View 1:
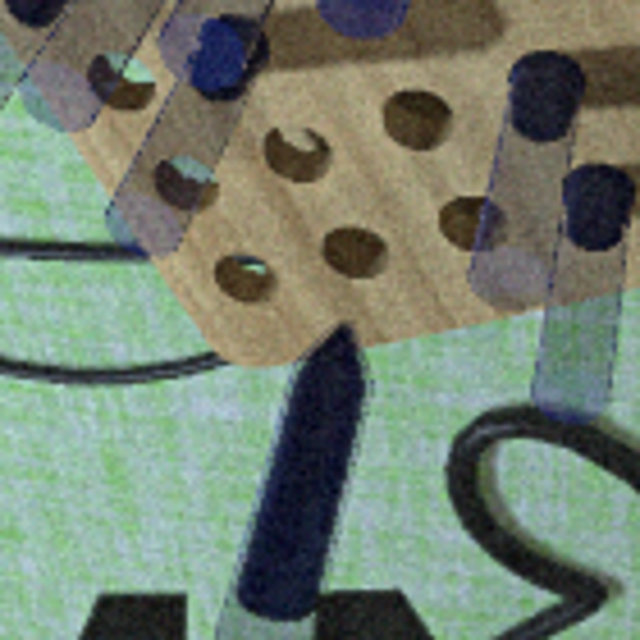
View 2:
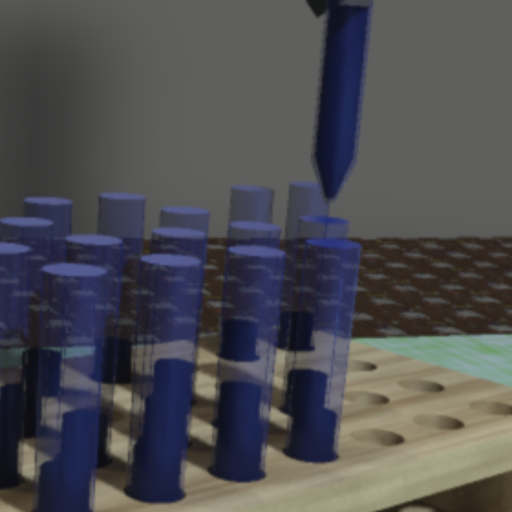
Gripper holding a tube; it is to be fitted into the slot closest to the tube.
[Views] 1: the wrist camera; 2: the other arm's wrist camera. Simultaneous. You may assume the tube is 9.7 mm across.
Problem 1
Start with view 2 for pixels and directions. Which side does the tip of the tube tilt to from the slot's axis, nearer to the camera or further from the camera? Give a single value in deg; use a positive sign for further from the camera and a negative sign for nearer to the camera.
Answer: -3
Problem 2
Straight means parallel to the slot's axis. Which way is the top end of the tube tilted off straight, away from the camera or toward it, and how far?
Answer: Away from the camera, 3 degrees
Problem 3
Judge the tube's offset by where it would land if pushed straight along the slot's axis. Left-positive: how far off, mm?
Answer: -2.7 mm
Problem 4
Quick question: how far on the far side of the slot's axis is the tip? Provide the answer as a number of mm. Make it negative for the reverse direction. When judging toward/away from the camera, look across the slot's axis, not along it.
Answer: -0.6
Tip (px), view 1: (345, 326)
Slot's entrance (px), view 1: (418, 120)
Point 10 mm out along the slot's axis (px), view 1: (404, 163)
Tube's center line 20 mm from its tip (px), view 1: (313, 452)
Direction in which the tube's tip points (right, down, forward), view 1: [0.25, -0.54, 0.81]
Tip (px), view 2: (329, 201)
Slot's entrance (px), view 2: (298, 376)
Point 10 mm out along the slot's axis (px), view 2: (303, 333)
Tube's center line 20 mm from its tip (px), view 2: (338, 106)
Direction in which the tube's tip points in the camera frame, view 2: [-0.06, 0.96, 0.27]
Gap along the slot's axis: 39.5 mm
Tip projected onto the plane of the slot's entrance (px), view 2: (310, 377)
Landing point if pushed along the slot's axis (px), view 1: (406, 132)
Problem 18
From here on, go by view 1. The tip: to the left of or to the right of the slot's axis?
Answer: Left
